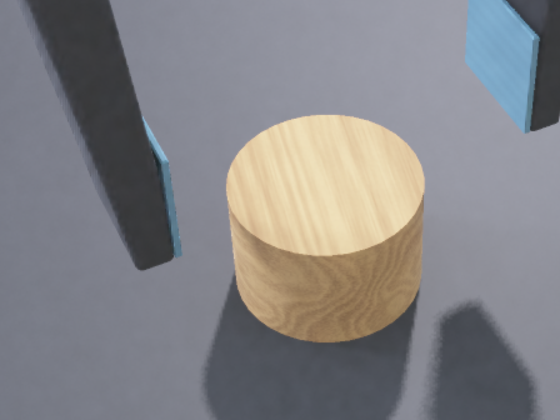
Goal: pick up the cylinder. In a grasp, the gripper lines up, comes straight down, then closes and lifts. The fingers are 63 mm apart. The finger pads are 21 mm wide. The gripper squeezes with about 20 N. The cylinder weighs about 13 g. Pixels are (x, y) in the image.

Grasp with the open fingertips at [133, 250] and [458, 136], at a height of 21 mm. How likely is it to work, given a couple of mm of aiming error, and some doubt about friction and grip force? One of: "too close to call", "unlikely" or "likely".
too close to call
